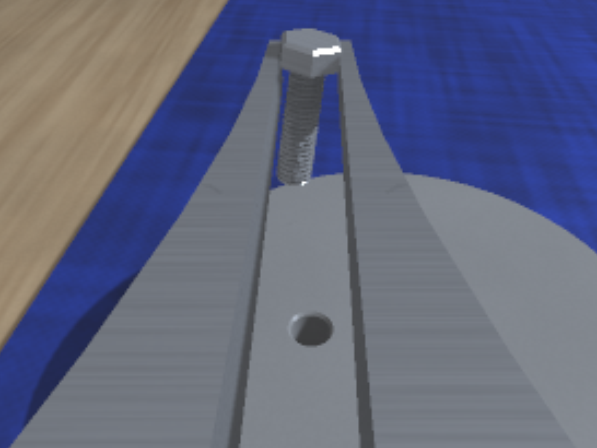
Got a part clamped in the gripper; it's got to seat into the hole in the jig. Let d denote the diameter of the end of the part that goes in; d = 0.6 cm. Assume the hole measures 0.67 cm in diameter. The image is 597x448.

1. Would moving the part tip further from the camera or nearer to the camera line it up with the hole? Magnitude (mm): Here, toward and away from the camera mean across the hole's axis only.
5.7 mm nearer

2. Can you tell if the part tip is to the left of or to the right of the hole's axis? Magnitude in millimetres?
3.7 mm left

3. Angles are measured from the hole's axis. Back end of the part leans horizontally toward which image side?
Right
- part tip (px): (293, 176)
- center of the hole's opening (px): (310, 328)
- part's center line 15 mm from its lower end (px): (304, 95)
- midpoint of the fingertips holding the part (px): (310, 62)
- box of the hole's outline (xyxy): [290, 313, 330, 344]
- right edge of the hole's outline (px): (330, 328)
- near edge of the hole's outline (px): (310, 344)
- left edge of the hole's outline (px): (290, 327)
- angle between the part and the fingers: 88 degrees
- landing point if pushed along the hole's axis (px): (289, 302)
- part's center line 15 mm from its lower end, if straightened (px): (296, 94)
